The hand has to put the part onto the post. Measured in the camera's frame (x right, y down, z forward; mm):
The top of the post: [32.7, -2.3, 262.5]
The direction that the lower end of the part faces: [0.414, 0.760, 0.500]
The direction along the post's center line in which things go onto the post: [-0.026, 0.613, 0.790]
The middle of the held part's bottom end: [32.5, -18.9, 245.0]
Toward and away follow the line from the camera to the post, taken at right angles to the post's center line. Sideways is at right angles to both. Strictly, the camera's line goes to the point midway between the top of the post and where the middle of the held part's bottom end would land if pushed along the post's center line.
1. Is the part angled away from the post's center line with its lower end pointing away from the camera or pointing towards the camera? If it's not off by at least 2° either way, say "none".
Towards

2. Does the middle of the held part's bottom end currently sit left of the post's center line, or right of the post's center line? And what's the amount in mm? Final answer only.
1.3 mm left

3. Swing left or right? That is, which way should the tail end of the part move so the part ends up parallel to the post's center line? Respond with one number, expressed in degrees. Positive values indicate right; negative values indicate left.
29

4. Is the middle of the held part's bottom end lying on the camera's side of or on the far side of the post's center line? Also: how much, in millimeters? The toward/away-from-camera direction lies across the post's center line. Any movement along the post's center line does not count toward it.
2.1 mm to the far side
